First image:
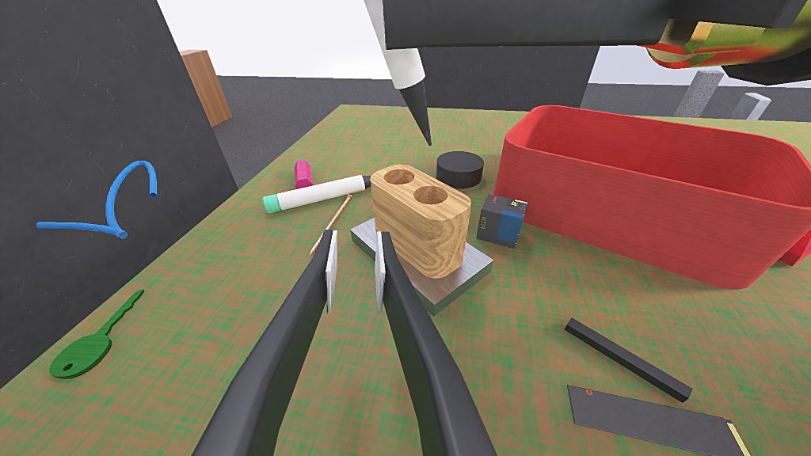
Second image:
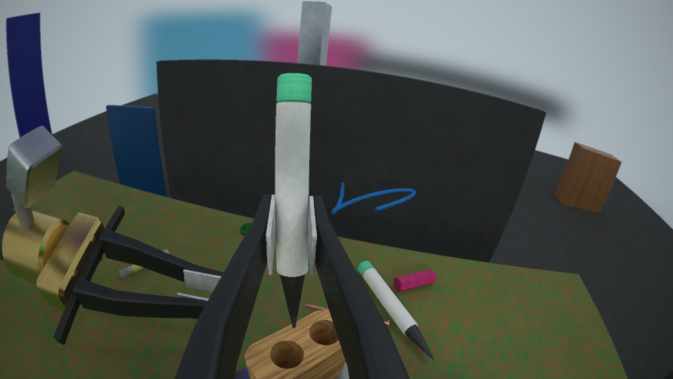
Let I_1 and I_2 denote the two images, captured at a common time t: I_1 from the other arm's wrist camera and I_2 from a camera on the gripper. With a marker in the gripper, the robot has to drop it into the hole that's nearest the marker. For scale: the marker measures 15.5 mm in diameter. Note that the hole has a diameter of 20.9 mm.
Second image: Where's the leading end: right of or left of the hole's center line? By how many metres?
0.0044 m right

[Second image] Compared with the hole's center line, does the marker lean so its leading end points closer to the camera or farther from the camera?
Closer

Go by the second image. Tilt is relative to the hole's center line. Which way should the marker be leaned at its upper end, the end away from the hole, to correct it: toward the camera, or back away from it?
Toward the camera

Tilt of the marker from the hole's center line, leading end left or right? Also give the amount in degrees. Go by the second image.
1° right

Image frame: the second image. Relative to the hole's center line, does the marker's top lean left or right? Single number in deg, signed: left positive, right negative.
1
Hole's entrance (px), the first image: [430, 194]
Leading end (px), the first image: [430, 145]
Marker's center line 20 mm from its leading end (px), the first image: [419, 111]
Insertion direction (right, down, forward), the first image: [0.03, 0.78, 0.62]
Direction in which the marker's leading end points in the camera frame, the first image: [0.34, 0.70, 0.63]
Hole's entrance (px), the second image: [287, 354]
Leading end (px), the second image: [294, 327]
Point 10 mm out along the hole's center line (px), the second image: [286, 346]
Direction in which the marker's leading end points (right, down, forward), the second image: [-0.03, 0.98, 0.18]
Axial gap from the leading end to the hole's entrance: 0.0299 m
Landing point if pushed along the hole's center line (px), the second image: [294, 353]
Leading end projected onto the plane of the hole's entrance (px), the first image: [428, 191]
